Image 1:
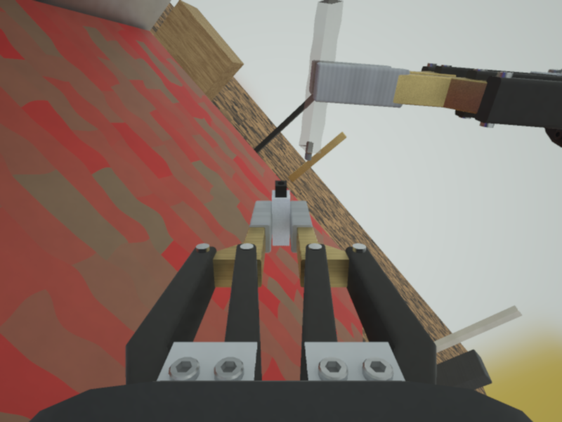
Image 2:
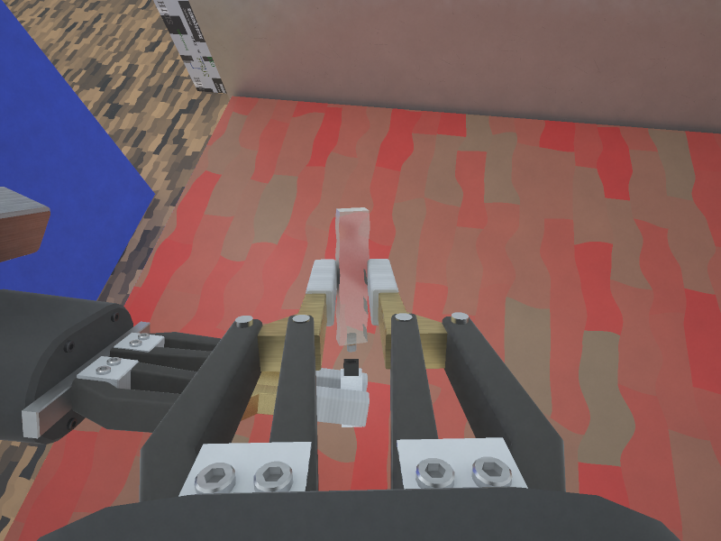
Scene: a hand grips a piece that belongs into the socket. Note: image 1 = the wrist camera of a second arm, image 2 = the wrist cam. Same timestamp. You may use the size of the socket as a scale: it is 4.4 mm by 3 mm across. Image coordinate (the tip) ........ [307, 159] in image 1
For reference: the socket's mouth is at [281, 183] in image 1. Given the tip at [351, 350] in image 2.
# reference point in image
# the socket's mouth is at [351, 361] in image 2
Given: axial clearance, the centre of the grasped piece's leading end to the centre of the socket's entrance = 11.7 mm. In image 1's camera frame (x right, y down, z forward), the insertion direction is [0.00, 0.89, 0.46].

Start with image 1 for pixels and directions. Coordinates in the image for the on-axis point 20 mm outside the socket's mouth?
[281, 141]
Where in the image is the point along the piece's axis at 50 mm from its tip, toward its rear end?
[325, 36]
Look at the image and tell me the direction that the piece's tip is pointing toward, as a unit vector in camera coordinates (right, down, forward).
[-0.10, 0.89, 0.44]
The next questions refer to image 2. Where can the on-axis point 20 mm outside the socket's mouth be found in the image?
[350, 321]
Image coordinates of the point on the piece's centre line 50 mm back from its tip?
[352, 239]
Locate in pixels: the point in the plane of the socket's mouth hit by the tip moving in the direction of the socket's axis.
[352, 374]
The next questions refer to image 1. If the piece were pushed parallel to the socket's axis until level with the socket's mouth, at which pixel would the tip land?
[306, 182]
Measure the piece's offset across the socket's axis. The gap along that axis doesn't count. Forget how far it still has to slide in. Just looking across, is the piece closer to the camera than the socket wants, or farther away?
farther away
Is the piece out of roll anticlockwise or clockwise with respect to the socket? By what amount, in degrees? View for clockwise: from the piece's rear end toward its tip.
Can't tell exactly from this view: probably between 7.0° anticlockwise and 35.0° anticlockwise. A closer look or another angle would help.
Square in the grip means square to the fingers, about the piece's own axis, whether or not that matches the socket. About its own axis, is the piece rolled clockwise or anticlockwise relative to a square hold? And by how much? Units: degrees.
Hard to tell from this view: somewhere between 10.0° anticlockwise and 38.0° anticlockwise. A closer look or another angle would help.
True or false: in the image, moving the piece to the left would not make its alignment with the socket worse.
True
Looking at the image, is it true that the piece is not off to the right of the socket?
No
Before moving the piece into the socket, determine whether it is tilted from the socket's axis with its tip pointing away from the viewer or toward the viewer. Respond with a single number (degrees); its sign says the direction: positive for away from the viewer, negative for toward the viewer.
-1.3
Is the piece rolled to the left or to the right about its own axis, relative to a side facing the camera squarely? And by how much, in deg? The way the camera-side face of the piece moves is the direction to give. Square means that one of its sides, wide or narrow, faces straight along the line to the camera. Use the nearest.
Can't tell exactly from this view: somewhere between 5.0° right and 57.0° right. I'd look again from closer, or from another side.
